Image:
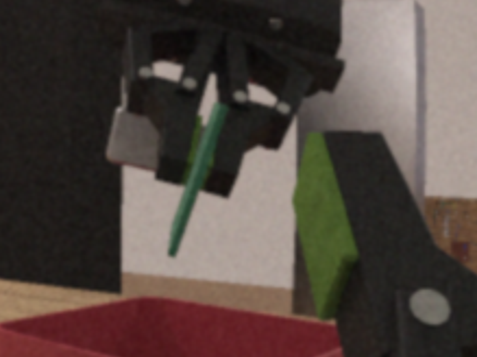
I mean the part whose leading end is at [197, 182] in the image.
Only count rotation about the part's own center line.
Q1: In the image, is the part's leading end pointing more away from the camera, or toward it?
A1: Toward

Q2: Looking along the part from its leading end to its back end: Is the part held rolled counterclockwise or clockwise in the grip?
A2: Clockwise
